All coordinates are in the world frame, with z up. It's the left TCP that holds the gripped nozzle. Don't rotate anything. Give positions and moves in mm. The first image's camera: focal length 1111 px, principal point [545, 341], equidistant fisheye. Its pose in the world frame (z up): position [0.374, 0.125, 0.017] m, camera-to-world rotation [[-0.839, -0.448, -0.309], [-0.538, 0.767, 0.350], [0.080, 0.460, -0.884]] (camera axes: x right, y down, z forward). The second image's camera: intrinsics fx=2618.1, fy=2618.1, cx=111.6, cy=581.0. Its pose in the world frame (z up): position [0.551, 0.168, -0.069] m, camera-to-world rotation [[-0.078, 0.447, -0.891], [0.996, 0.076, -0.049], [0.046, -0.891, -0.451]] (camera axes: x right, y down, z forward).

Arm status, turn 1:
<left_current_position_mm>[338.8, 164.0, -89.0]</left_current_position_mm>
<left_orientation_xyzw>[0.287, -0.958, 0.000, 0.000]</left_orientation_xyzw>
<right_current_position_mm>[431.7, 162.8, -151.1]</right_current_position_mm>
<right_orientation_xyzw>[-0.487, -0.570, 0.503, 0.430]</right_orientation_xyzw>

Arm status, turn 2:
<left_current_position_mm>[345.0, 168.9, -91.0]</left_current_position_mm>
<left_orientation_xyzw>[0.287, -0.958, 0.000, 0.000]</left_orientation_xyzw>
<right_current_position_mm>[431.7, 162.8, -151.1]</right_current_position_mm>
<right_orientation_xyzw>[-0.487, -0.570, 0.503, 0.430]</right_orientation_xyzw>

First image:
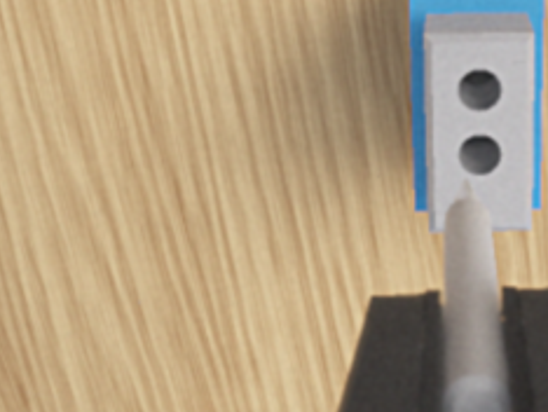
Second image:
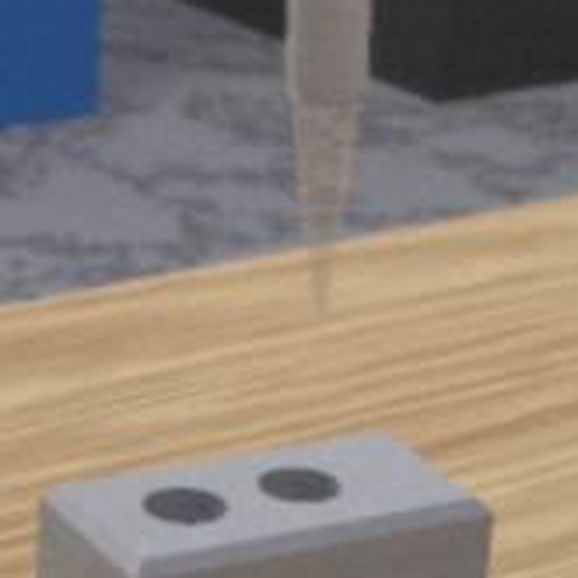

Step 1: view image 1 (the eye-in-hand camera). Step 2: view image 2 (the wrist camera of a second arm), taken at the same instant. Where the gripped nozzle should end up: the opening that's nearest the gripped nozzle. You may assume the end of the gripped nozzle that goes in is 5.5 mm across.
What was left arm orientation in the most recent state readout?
[0.287, -0.958, 0.000, 0.000]
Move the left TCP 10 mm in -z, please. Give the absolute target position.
[345.0, 168.9, -101.0]
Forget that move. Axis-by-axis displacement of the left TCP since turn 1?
[6.2, 4.9, -2.0]
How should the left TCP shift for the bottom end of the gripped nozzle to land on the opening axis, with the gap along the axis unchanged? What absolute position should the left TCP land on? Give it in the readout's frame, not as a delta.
[342.1, 168.5, -91.0]
